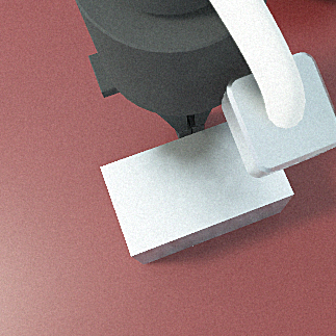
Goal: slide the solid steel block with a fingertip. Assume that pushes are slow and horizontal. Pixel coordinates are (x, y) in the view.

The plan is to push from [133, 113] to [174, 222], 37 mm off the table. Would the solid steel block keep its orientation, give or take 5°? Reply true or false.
false
